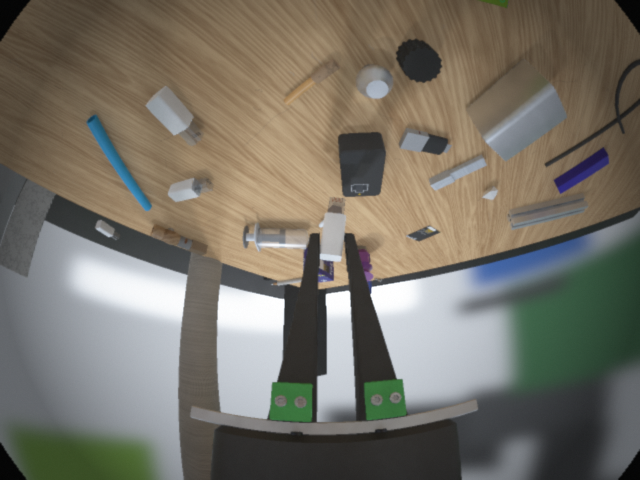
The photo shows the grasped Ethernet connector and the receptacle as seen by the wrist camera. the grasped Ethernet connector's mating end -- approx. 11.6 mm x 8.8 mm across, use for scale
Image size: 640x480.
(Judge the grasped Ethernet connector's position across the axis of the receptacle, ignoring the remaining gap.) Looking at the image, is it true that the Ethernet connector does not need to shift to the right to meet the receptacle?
No

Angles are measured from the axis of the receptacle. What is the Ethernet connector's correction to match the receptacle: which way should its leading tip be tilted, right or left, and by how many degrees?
Left, 8 degrees

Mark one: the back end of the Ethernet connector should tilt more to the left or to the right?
right
